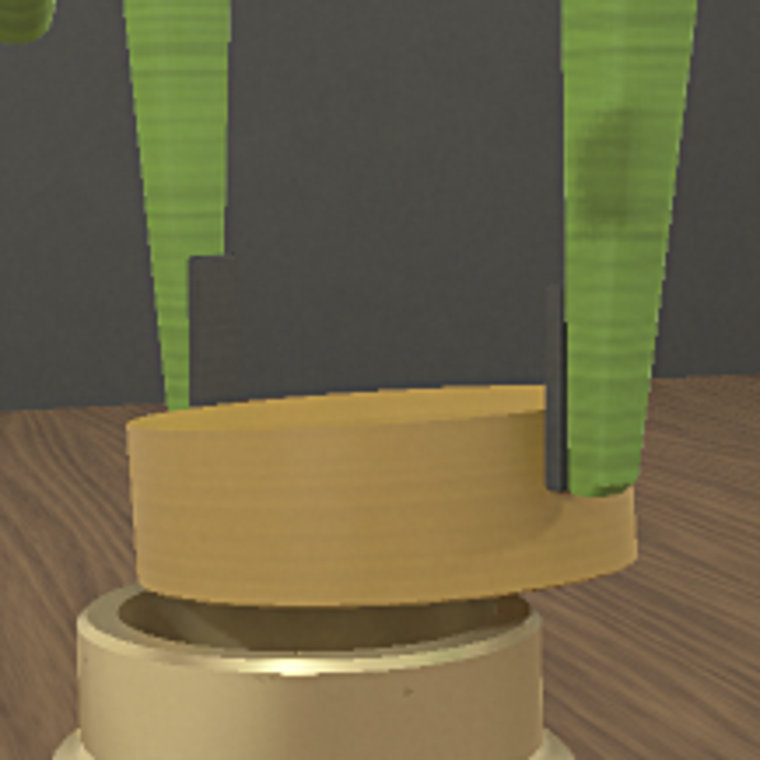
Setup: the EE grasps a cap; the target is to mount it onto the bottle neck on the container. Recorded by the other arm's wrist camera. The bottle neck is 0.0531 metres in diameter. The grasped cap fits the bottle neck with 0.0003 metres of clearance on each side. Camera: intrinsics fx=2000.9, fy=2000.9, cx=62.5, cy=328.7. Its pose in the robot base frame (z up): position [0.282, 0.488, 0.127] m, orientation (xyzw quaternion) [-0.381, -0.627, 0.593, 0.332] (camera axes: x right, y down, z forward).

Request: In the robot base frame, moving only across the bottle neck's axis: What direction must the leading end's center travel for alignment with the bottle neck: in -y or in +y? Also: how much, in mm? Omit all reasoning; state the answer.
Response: 5.3 mm -y
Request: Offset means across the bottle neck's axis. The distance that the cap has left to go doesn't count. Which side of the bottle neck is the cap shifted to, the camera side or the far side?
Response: The far side, 8.7 mm.
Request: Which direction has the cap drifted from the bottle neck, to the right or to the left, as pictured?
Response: It has drifted to the right.
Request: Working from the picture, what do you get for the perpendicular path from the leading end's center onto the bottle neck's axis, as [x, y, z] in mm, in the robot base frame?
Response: [11.5, -5.3, 0.0]
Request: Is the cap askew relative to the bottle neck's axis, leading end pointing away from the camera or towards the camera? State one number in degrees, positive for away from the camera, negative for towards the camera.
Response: -3.0
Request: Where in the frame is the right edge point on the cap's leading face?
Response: [634, 552]
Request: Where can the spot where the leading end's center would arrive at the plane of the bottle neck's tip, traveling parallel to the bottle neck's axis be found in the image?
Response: [383, 591]
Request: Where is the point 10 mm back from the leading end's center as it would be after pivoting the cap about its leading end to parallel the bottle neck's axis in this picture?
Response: [381, 482]
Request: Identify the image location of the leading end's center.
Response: [383, 565]
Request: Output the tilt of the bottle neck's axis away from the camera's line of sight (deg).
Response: 77.6
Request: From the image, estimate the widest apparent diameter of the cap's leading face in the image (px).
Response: 497
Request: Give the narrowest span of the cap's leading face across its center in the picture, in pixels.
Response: 72
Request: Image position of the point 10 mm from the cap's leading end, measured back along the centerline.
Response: [377, 482]
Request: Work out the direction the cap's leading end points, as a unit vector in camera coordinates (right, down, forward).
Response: [0.07, 1.00, 0.02]
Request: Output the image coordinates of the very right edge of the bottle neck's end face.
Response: [529, 606]
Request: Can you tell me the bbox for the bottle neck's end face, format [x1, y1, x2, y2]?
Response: [86, 564, 529, 660]
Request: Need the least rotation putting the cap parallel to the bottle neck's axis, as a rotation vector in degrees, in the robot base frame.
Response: [-4, 2, 0]
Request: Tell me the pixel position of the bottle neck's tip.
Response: [305, 607]
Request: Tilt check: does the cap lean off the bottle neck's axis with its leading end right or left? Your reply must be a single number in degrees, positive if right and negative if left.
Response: +2.6
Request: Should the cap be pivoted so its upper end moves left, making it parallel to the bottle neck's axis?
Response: no
